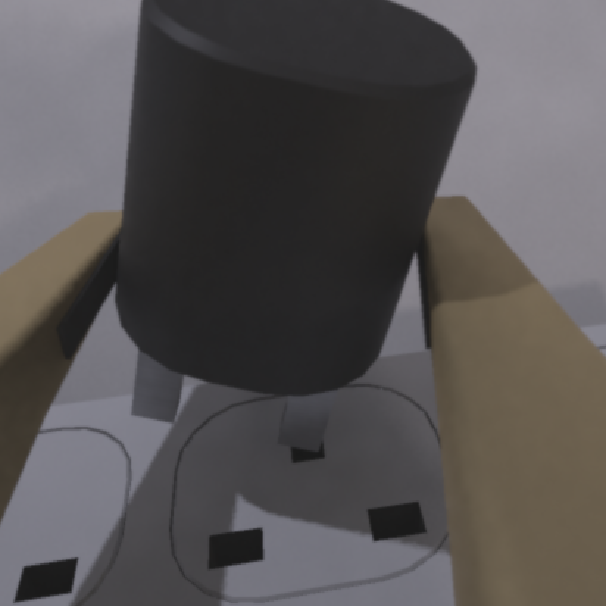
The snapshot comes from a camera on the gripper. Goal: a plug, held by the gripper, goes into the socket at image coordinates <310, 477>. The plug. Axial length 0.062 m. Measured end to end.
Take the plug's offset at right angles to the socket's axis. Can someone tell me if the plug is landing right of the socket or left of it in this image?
It's landing left of it.

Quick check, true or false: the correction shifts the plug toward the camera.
True

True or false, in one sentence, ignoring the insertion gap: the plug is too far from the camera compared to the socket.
True, it is too far from the camera.

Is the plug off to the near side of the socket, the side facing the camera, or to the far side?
far

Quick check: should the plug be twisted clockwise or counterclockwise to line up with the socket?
counterclockwise

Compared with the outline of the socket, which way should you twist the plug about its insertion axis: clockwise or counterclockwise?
Twist it counterclockwise.

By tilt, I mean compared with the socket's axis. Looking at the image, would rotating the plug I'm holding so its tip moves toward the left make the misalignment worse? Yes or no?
Yes

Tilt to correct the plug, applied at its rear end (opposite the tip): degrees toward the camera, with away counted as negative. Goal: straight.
-6°

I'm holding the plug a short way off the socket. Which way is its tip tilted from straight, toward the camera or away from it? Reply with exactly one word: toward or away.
away
